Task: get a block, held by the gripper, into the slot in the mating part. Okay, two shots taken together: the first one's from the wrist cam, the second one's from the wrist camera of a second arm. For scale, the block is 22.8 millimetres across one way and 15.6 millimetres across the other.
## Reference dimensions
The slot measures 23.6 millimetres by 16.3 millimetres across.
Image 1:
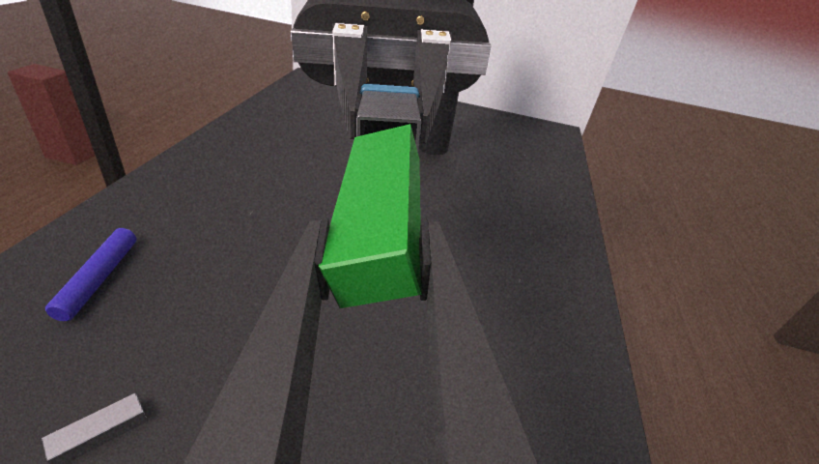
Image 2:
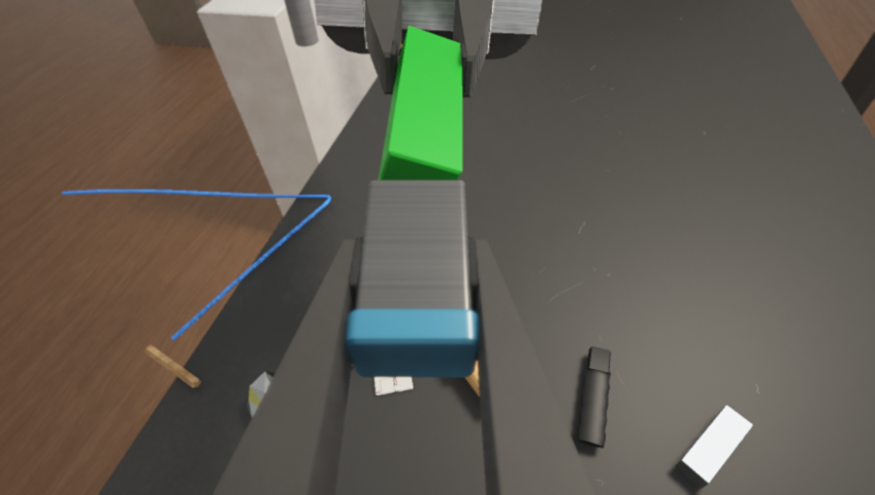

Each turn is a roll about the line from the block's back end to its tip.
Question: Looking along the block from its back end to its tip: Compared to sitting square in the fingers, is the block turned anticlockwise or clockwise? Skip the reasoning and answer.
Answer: anticlockwise
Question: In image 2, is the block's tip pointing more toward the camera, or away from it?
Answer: toward
